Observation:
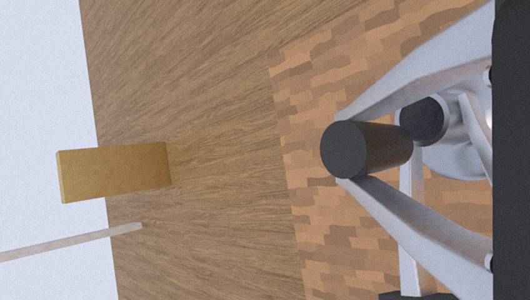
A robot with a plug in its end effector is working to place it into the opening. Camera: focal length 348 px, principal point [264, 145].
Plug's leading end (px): [393, 145]
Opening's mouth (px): [420, 118]
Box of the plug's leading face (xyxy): [375, 125, 413, 166]
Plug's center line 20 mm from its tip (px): [370, 147]
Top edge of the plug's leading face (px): [393, 124]
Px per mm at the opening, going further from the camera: 1.8
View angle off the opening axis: 27°
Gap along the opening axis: 20.0 mm
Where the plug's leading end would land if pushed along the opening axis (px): [413, 144]
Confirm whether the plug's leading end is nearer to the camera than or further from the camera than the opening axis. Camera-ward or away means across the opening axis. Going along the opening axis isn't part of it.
Further
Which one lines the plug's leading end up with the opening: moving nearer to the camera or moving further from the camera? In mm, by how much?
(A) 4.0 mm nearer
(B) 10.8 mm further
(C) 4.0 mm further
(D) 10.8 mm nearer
A
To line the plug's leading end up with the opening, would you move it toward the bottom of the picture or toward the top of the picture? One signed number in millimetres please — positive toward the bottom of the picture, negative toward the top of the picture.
-13.8
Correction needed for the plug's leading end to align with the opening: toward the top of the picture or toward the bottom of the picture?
Up
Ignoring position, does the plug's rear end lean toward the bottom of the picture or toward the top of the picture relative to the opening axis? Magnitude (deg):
0°
